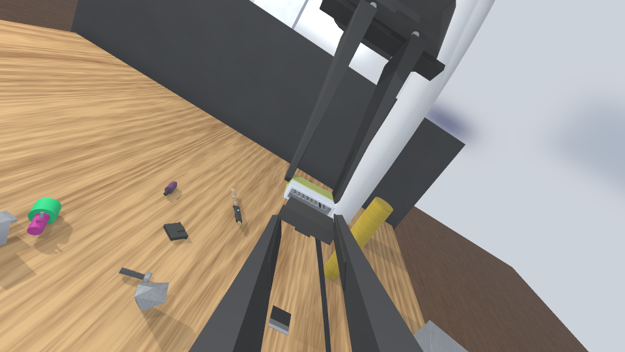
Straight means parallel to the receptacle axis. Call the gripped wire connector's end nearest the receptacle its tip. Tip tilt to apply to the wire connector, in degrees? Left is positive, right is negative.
+4.2°
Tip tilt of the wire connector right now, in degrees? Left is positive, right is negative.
-4.2°
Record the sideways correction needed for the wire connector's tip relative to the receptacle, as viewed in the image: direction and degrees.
Left, 4.2°
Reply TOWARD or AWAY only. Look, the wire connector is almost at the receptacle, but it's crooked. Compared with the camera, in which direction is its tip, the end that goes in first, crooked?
AWAY
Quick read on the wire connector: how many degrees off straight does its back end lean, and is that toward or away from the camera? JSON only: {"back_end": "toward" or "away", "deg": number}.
{"back_end": "toward", "deg": 6.9}
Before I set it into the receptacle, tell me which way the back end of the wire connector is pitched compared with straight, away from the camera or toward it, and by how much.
Toward the camera by 6.9°
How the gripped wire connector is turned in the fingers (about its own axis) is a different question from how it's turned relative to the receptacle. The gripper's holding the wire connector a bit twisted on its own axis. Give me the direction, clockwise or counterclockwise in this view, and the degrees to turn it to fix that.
Counterclockwise, 27.5°
